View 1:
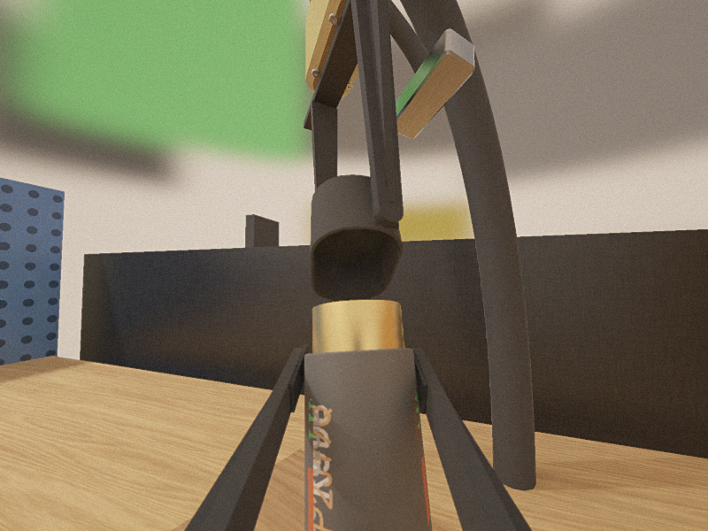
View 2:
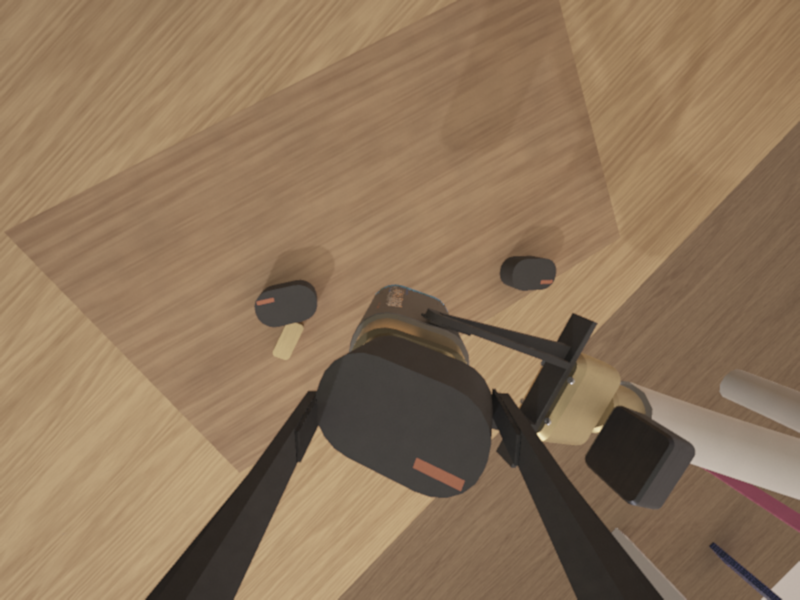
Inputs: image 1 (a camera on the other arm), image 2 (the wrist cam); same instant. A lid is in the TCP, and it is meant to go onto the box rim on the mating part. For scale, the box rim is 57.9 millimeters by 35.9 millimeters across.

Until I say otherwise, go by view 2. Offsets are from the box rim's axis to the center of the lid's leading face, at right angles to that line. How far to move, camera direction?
0.8 mm toward the camera.
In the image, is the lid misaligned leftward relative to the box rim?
No
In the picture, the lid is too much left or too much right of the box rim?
Too much right
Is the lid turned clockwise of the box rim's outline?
No.
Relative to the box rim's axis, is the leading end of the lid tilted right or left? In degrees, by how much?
Right, 15.2 degrees
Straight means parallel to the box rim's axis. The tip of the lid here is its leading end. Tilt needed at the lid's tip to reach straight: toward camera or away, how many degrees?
Toward, 6.1°
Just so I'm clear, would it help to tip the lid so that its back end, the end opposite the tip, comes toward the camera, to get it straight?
No
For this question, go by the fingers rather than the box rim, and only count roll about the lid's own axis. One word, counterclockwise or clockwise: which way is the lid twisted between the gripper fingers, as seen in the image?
clockwise
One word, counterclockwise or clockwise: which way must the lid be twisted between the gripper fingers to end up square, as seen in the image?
counterclockwise
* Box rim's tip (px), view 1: (353,312)
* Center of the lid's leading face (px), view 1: (353,271)
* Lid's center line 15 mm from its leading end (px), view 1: (351,245)
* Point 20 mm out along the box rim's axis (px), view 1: (351,269)
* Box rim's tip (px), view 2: (409,372)
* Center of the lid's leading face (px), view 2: (417,391)
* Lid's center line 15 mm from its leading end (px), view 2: (408,406)
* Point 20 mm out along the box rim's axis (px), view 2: (409,392)
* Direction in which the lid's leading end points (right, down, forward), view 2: [0.28, -0.10, 0.96]
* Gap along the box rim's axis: 0.0181 m
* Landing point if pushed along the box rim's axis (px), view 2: (416,373)
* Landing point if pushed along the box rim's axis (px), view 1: (355,311)
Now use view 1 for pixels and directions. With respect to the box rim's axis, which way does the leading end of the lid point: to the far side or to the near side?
Near side
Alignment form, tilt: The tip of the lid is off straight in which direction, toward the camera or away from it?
The tip is off straight by 16.3° toward the camera.
